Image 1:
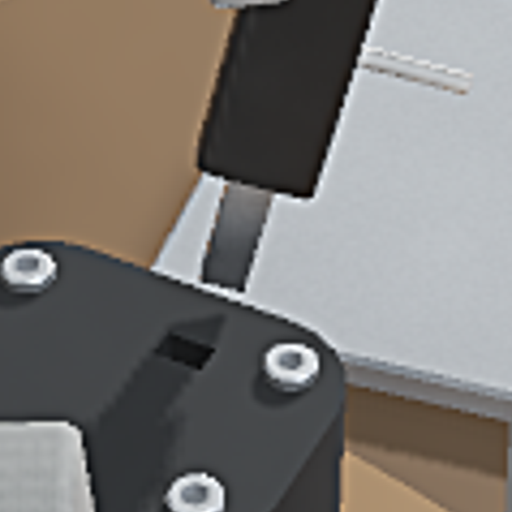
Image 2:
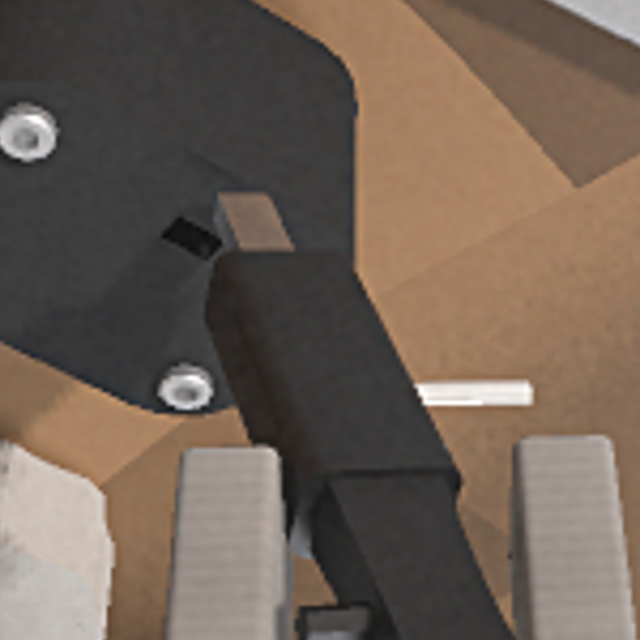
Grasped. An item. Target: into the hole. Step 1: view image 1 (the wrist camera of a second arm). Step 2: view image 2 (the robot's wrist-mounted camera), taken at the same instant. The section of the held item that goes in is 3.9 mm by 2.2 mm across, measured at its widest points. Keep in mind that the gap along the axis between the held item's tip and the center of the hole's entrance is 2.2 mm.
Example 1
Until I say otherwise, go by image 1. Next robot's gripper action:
Swing the item's rear end 15 degrees to the left and 12 degrees nearer to the camera, pivoting on its tip. Twist it 24 degrees clockwise, as seen from its rear end. Shift the item 3.2 mm to the left and 6.0 mm nearer to the camera. Then guide it straight in.
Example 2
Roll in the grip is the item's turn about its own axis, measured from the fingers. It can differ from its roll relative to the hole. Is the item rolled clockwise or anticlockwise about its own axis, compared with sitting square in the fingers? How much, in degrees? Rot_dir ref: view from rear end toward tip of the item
Unclear from this view: somewhere between 30 degrees clockwise and 2 degrees clockwise. A closer look or another angle would help.
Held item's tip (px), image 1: (221, 281)
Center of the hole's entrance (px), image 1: (184, 351)
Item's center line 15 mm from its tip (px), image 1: (268, 127)
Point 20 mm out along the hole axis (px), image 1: (179, 165)
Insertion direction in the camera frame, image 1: [-0.05, 0.71, 0.70]
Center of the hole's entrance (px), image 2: (193, 239)
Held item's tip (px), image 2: (240, 206)
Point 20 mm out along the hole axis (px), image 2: (173, 437)
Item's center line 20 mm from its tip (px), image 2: (311, 368)
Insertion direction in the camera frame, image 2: [-0.04, -0.75, 0.66]
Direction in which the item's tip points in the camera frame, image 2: [-0.34, -0.61, 0.72]
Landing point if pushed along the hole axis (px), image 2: (242, 186)
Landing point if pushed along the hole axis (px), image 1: (221, 300)
